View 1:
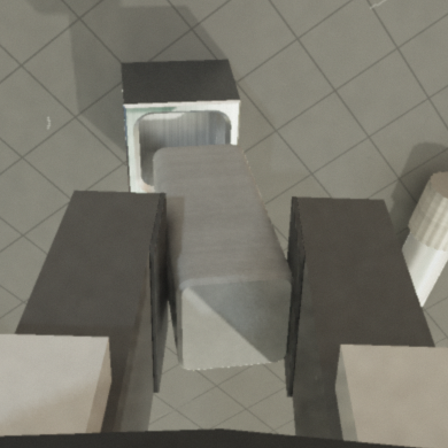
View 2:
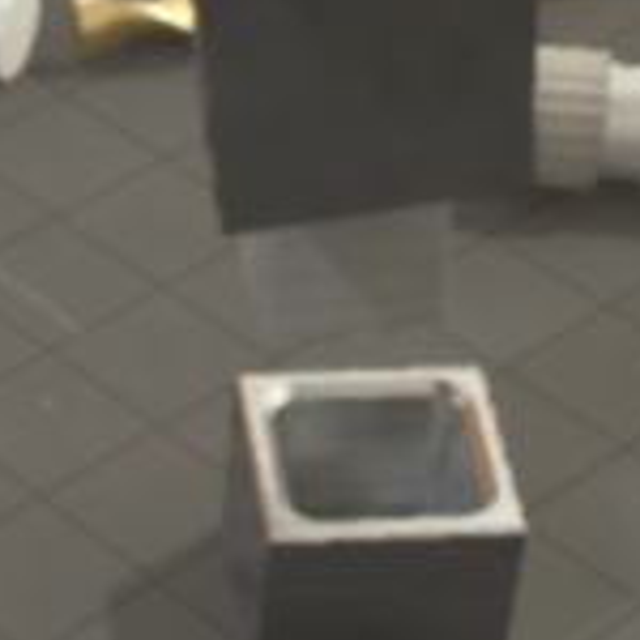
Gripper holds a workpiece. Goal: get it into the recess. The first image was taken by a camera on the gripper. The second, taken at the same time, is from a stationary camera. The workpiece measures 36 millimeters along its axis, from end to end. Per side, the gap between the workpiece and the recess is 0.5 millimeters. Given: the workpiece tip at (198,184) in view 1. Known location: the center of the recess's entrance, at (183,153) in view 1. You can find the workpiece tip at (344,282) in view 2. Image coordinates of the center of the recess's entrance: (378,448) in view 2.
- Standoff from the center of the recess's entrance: 15 mm
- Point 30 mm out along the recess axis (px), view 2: (423,120)
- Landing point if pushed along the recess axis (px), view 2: (324,441)
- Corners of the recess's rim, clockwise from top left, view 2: (268,390), (458,383), (492,508), (294,515)
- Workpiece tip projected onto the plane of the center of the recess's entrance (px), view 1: (189,133)
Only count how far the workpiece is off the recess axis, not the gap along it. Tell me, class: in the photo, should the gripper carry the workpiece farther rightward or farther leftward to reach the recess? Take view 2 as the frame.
It should carry it farther rightward.
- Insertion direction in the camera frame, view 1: [-0.13, -0.64, 0.76]
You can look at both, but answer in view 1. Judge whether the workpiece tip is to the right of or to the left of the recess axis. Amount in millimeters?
2 mm right
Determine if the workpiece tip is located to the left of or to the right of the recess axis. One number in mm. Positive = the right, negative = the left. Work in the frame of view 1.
2
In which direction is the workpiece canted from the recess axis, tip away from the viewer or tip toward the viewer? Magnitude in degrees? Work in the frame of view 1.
7° away
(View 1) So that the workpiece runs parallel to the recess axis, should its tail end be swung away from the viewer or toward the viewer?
Away
